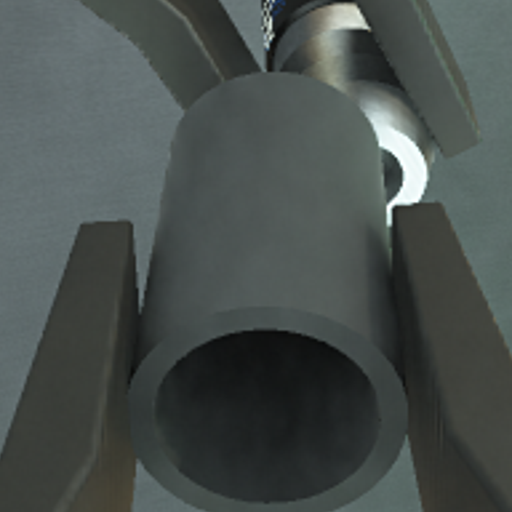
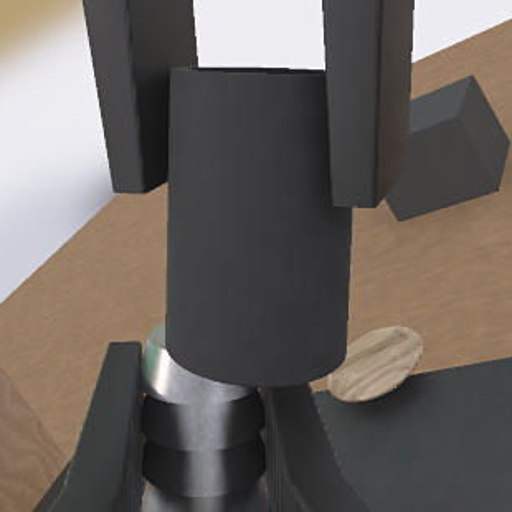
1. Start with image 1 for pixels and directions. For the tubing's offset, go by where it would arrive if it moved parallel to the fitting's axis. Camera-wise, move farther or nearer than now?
Farther
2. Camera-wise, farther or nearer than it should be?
Nearer
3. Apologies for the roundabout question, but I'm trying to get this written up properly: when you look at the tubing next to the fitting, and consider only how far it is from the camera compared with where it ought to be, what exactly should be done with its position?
Move it farther from the camera
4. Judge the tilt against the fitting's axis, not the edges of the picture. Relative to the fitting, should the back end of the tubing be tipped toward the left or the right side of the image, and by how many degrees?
Toward the right side, 3 degrees
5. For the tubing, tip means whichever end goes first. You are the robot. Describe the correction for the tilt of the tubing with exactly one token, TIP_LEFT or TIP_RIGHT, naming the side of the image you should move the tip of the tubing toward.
TIP_LEFT
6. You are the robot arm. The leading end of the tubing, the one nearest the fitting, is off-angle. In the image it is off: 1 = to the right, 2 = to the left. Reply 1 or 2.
1
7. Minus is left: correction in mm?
9.1 mm
